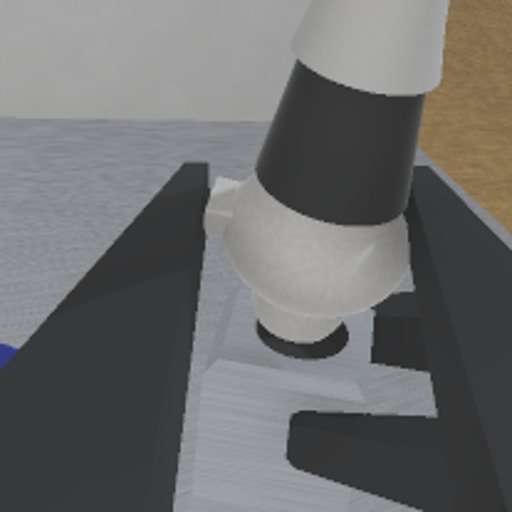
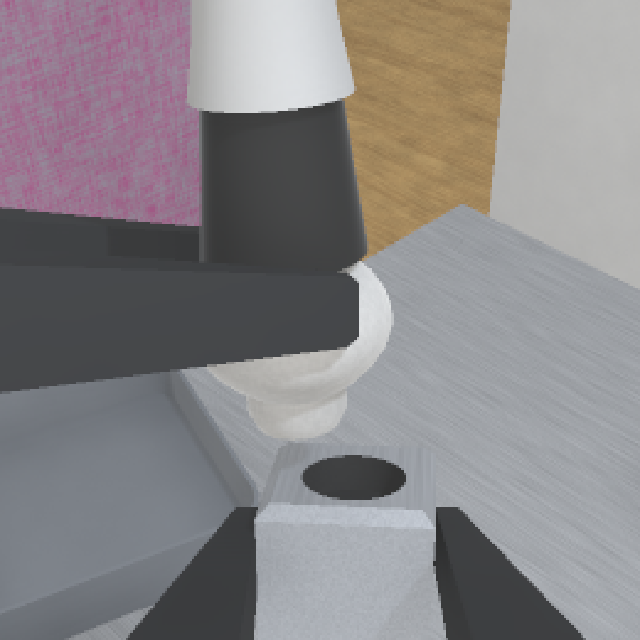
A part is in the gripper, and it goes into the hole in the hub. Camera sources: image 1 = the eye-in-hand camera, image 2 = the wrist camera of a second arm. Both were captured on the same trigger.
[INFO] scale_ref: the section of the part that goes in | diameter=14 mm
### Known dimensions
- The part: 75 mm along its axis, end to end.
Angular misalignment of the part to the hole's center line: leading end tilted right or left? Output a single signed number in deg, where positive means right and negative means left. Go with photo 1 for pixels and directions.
-6
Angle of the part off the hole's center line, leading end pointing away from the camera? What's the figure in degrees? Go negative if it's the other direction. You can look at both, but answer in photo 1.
3
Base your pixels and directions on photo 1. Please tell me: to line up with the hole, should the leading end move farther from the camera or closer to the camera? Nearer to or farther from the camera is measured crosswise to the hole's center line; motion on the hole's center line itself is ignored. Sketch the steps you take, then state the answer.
Photo 1: leading end at x=294, y=316, hole at x=302, y=330
Photo 2: leading end at x=298, y=419, hole at x=353, y=476
Let g be the gap along the axis, d the offset away from photo 1's camera, and s the offset to the right in photo 1
s ≈ -1.5 mm
In photo 1 it looks 1.9 mm out along the axis: 0.82 g + 0.58 d = 1.9
In photo 2 it looks -8.0 mm across the axis (right is positive): 1.0 d - 0.03 s = -8.0
Solving: g = 8.0 mm, d = -8.0 mm
Final answer: farther
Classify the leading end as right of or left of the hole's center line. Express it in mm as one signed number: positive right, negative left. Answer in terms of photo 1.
-1.5
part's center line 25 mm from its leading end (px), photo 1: x=333, y=176
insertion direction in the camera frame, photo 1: [-0.10, 0.90, 0.43]
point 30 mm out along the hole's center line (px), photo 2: x=357, y=266
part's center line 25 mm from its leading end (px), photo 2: x=283, y=245
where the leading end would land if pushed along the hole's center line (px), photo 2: x=299, y=471
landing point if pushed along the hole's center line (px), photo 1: x=288, y=359
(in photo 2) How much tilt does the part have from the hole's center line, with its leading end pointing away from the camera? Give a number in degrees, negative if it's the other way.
6
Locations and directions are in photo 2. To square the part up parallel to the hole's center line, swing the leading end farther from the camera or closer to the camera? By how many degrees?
6 deg closer
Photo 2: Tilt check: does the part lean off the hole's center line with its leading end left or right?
right
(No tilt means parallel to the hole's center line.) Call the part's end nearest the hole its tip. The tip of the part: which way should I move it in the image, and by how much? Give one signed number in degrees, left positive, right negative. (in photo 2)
4°
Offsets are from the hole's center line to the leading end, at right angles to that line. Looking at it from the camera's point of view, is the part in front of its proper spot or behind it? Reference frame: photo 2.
behind
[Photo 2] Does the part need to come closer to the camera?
Yes.
